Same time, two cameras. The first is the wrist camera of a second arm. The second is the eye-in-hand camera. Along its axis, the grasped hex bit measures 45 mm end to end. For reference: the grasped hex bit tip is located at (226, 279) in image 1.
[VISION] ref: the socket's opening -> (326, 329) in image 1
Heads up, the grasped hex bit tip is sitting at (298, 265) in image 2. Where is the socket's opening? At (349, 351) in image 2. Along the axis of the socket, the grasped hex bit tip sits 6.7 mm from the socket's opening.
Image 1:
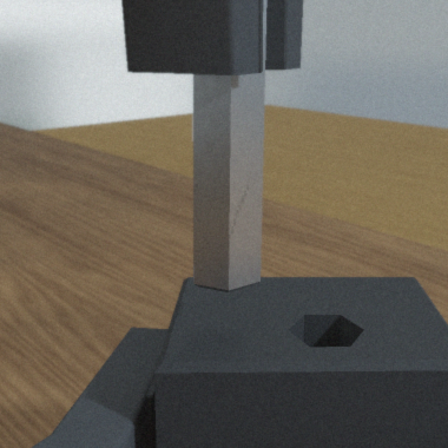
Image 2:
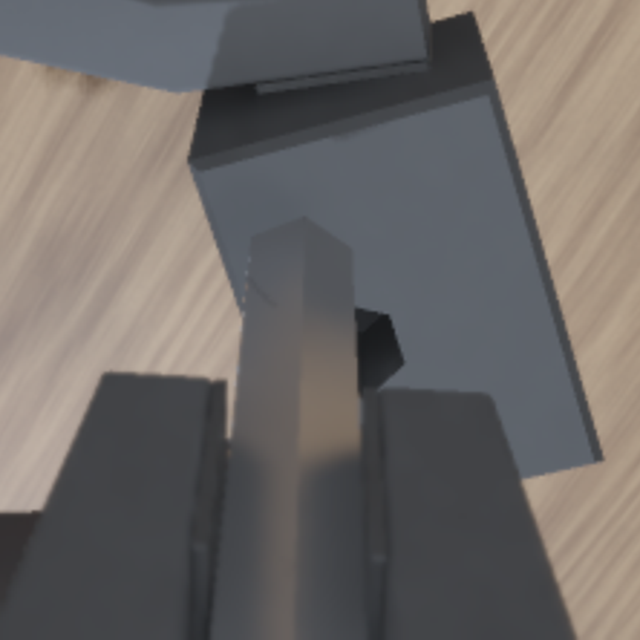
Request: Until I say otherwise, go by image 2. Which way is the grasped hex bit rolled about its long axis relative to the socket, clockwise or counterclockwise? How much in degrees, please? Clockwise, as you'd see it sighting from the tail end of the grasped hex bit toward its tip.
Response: 23 degrees clockwise

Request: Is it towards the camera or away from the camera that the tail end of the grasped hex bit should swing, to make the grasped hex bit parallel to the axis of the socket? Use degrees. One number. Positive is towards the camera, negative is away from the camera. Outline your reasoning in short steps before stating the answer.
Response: If it were straight, the grasped hex bit would be seen about 28° from end-on
It's seen about 29° from end-on
Its tail end leans 29 - 28 = 1° away from the camera, so its tip points towards the camera
Final answer: 1

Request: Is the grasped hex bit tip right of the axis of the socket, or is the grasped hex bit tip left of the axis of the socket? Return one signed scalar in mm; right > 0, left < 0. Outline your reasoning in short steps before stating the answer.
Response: Tip at (298, 265), socket at (349, 351)
Gap along the axis ≈ 6.7 mm
Pushed straight in, it lands at (300, 223)
Its miss has a component of 49.9 px left
Scale that way ≈ 12.52 px/mm
Offset = 49.9 / 12.52 = 4.0 mm
Final answer: -4.0

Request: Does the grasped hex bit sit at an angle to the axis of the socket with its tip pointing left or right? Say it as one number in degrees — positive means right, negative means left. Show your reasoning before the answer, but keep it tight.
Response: Tip at (298, 265)
30 mm back along its center line: (289, 538)
If it were straight, that would be at (287, 532)
The difference has a component of 1.5 px right
At about 18.47 px/mm, that's 1.5 / 18.47 = 0.1 mm
Its tail end leans asin(0.1 / 30) = 0° that way
Final answer: 0

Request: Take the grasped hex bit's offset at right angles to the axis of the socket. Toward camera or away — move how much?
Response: 11.3 mm away from the camera.

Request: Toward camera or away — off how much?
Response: 11.3 mm toward the camera.

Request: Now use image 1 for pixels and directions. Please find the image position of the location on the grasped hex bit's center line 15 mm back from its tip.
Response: (227, 152)

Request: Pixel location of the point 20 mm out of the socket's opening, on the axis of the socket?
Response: (331, 167)

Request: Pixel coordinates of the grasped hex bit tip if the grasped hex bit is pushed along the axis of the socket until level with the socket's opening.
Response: (226, 332)

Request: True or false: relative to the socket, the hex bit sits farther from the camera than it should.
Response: False
